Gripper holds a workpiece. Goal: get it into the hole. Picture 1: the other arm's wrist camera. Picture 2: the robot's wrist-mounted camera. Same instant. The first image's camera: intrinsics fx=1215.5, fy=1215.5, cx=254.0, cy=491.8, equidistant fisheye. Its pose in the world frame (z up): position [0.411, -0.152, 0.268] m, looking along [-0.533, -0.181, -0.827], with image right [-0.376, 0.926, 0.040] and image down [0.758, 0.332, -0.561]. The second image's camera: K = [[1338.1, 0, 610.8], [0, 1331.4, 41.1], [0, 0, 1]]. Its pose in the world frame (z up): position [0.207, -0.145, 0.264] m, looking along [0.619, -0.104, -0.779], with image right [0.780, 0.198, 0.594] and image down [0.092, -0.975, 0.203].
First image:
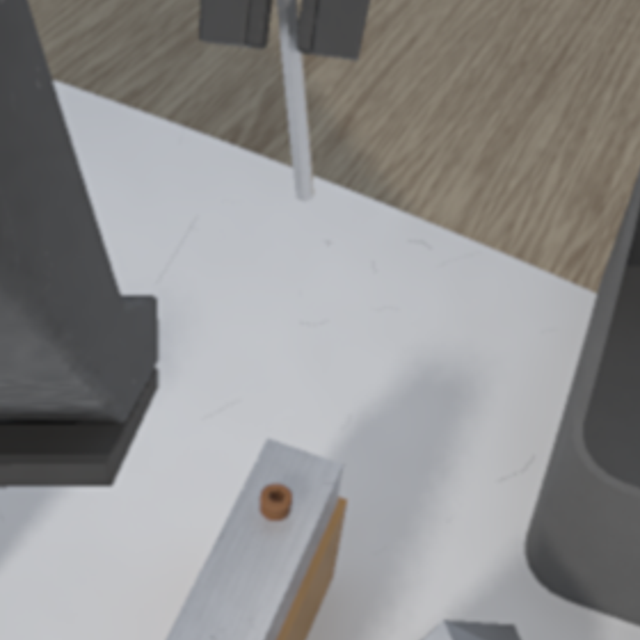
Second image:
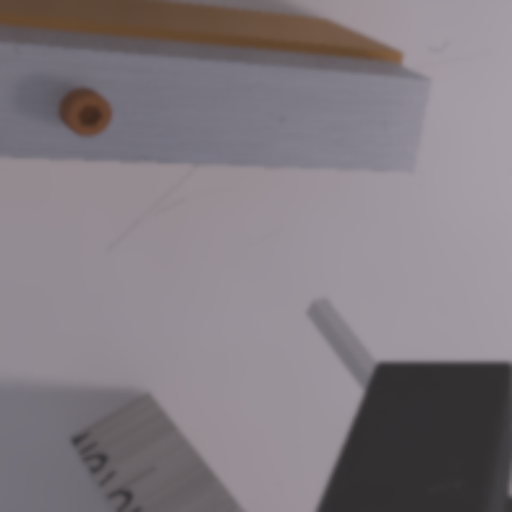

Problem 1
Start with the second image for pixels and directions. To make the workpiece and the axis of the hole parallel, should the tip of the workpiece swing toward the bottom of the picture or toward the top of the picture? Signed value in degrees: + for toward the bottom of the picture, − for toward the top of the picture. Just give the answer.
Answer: 8

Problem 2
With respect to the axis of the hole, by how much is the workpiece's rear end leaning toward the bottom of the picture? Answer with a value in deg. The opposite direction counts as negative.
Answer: 8

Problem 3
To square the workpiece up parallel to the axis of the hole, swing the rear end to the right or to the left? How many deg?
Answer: right, 3°

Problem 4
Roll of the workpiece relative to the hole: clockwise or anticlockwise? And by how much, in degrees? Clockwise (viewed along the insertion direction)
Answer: Hard to tell from this view: probably between 5° anticlockwise and 38° anticlockwise. A closer look or another angle would help.

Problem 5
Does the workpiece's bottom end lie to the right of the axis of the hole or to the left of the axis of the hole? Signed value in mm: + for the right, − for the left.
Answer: 0.0
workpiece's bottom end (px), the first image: (305, 196)
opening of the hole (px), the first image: (276, 495)
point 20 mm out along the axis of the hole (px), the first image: (282, 439)
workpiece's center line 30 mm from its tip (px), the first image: (290, 33)
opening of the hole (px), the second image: (90, 116)
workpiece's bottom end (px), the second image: (318, 308)
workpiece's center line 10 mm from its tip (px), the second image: (356, 358)
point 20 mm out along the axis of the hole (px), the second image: (130, 150)
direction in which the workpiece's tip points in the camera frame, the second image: [-0.55, -0.35, 0.76]
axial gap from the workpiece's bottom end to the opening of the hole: 84.1 mm
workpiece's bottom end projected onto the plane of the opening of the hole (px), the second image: (90, 116)
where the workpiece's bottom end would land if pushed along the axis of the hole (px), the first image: (276, 495)
